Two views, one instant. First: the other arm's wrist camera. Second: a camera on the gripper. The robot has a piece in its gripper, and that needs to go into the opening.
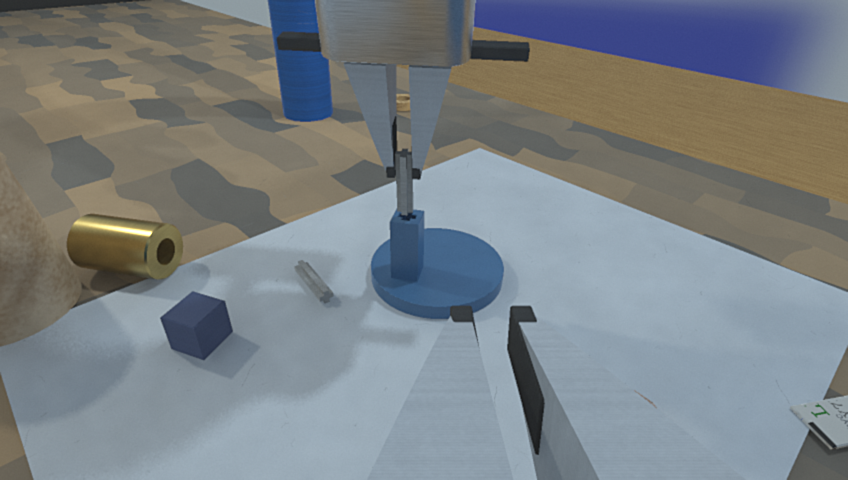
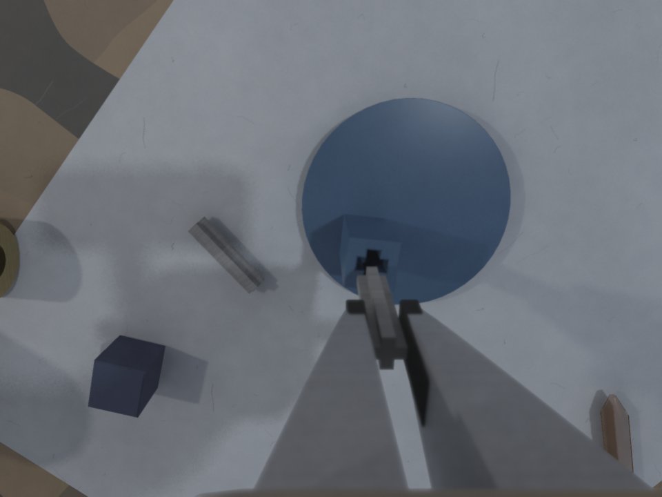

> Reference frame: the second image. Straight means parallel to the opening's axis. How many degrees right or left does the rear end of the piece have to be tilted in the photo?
2° right.
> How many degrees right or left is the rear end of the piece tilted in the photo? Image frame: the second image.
2° left.
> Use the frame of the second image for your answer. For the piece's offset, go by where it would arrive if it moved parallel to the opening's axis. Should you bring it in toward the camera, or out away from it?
In toward the camera
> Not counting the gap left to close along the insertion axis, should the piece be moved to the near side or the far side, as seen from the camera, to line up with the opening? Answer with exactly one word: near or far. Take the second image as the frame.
near
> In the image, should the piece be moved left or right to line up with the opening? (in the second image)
Right
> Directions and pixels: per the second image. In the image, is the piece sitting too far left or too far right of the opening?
Left
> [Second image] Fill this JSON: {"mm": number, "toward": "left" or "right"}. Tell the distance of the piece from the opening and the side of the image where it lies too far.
{"mm": 1.8, "toward": "left"}
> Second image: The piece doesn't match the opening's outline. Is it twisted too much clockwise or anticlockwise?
anticlockwise
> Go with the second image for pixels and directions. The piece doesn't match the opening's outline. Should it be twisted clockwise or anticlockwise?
clockwise
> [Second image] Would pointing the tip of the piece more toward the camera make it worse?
Yes
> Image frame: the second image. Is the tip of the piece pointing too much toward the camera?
Yes
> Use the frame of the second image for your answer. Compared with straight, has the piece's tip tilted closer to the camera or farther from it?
Closer to the camera.
